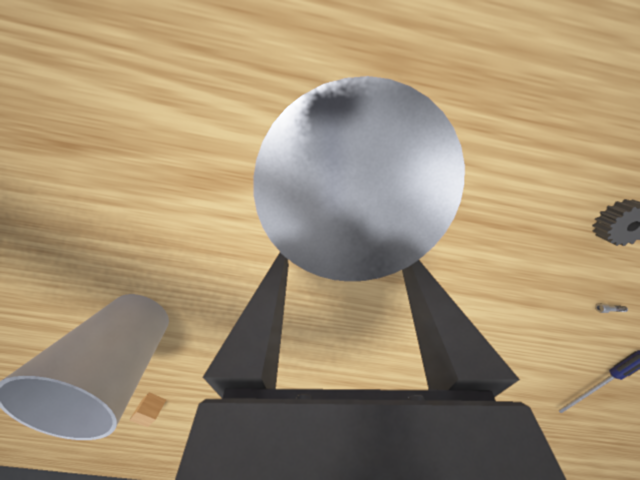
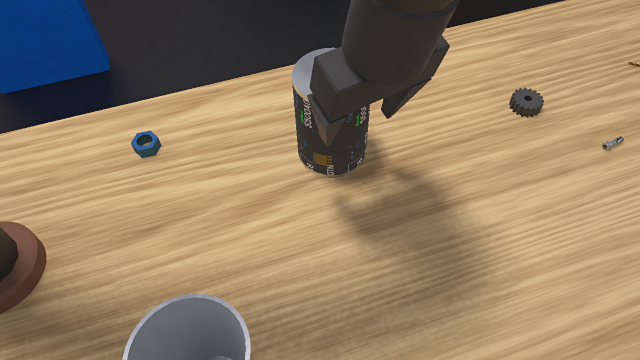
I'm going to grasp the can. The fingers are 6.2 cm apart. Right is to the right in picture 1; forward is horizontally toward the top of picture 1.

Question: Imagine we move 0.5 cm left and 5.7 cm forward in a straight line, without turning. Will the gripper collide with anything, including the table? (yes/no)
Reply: yes
